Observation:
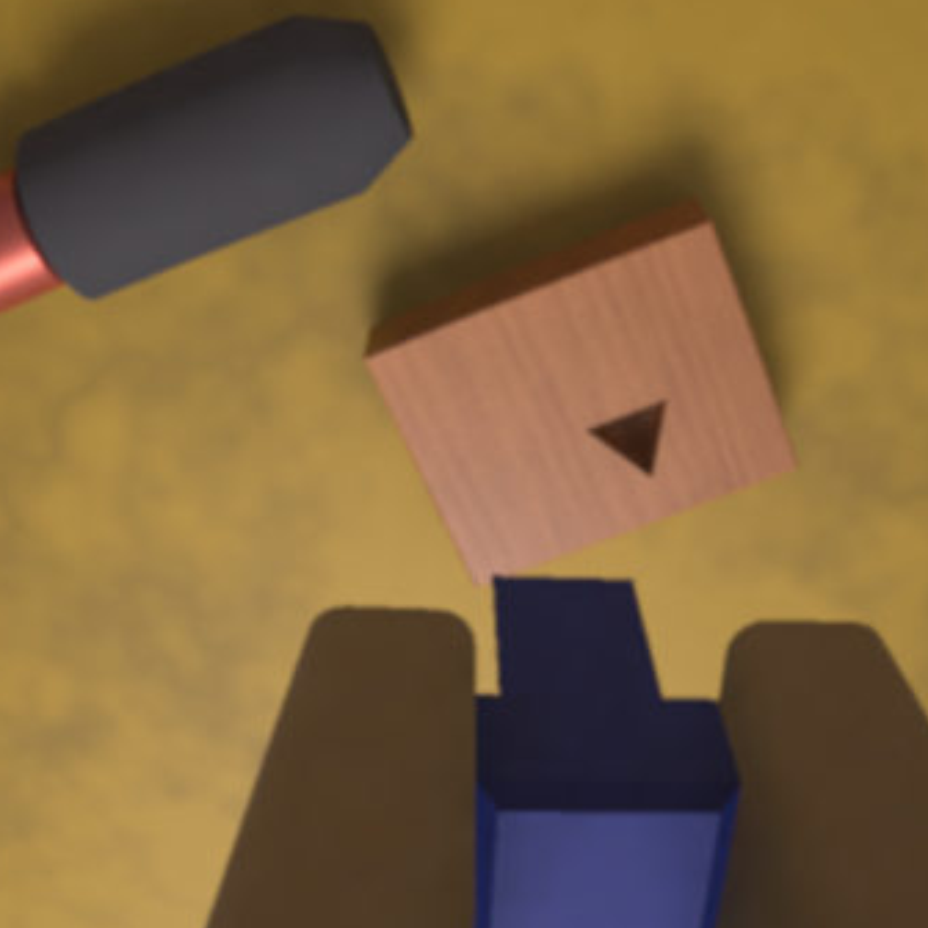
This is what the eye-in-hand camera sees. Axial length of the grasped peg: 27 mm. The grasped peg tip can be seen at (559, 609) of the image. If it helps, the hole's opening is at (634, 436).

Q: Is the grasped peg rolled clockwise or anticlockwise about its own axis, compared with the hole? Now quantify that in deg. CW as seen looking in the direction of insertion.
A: 25 deg clockwise
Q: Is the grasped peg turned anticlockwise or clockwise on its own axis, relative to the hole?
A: Clockwise
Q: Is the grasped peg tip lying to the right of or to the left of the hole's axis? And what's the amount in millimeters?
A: 8.7 mm left
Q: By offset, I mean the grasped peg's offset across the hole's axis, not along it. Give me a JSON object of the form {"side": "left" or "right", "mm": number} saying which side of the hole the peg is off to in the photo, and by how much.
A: {"side": "left", "mm": 8.7}
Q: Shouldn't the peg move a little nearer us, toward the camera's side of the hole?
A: No
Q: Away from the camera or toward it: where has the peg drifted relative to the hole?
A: Toward it
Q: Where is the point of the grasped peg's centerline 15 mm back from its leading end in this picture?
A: (578, 746)
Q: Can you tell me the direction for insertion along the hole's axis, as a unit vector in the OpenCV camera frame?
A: [0.02, -0.46, 0.89]
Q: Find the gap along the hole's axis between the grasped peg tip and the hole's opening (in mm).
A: 75.3
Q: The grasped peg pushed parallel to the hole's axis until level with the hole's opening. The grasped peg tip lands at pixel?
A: (522, 268)
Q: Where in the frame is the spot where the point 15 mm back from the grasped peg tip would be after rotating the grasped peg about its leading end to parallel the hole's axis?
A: (573, 754)
